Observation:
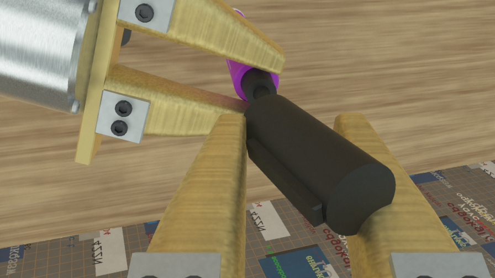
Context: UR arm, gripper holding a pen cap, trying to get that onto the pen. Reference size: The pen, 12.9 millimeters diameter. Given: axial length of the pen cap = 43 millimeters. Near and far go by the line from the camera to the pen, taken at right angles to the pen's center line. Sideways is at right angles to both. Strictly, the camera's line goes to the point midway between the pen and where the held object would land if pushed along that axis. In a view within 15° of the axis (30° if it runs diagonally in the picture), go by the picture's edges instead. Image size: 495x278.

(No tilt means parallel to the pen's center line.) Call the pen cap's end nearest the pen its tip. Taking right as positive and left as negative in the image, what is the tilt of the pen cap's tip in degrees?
-16°

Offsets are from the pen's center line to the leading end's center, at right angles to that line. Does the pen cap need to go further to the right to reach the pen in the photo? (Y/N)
Y

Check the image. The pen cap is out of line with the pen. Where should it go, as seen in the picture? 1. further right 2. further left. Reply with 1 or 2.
1

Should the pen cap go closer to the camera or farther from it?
Farther
